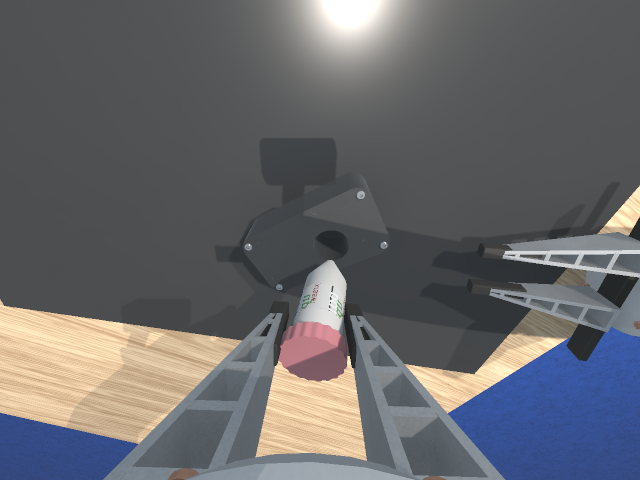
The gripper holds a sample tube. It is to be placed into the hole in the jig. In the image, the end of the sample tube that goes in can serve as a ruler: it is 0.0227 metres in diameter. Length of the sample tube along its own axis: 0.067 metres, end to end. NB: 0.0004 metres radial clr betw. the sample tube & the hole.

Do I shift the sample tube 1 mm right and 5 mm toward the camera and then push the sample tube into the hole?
Not yet. Tilt the sample tube's tail end 7° right, pivoting on its tip. Then make that move, and push it straight in.

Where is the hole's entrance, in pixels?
[331, 246]

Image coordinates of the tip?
[330, 263]

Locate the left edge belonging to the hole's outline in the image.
[313, 246]

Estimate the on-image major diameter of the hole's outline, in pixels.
36 px

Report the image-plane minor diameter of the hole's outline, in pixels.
30 px

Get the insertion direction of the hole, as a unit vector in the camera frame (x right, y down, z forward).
[0.01, -0.51, 0.86]

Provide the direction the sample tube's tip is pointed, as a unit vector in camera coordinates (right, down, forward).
[0.14, -0.50, 0.86]

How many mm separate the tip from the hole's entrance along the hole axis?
12 mm

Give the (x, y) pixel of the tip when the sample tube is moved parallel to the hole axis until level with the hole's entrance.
[329, 252]
